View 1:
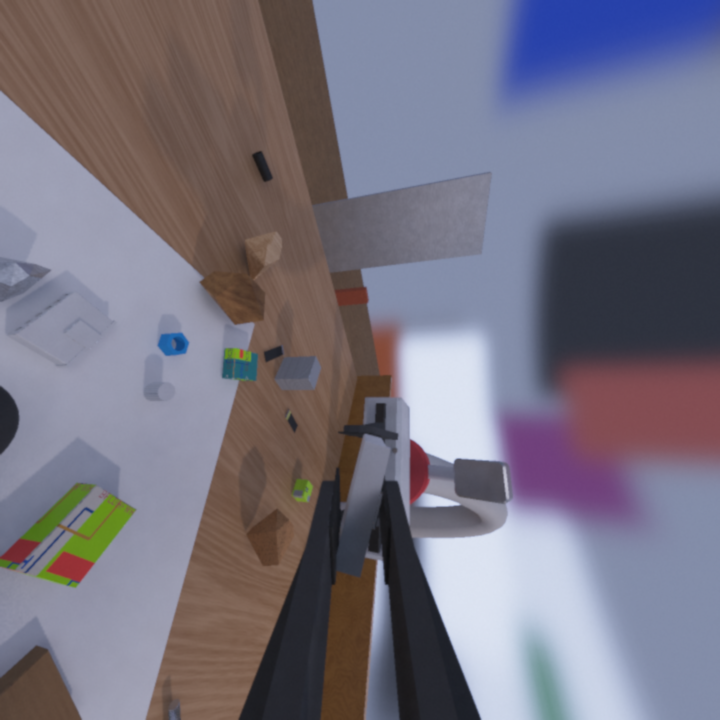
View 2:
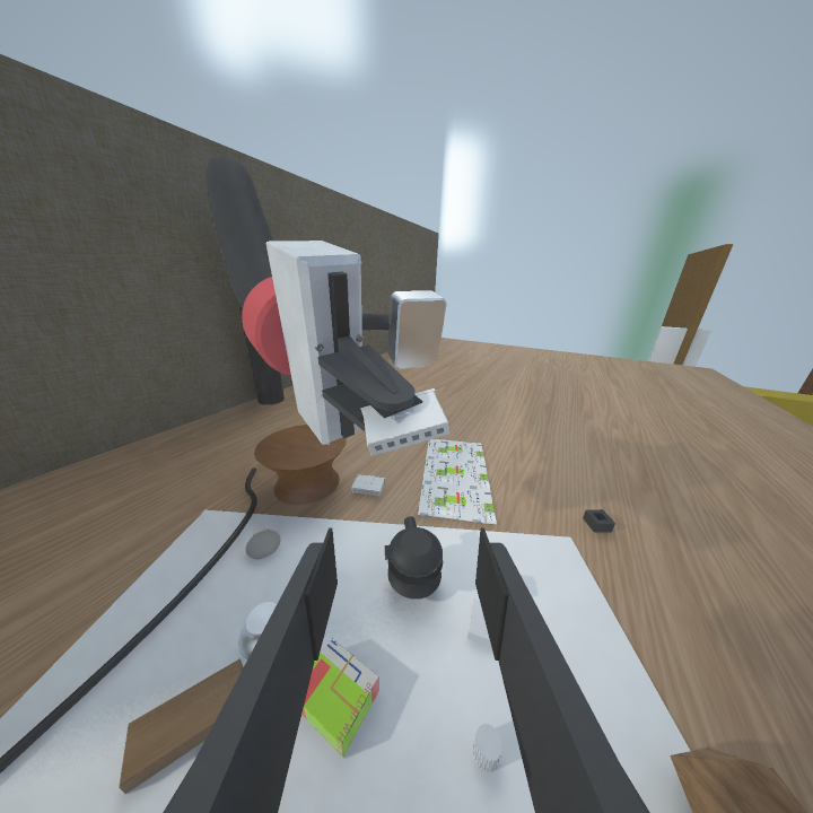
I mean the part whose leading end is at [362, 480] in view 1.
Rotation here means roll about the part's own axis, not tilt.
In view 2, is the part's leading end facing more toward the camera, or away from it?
toward
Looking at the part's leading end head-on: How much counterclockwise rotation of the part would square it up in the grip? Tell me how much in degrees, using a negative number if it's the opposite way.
-15
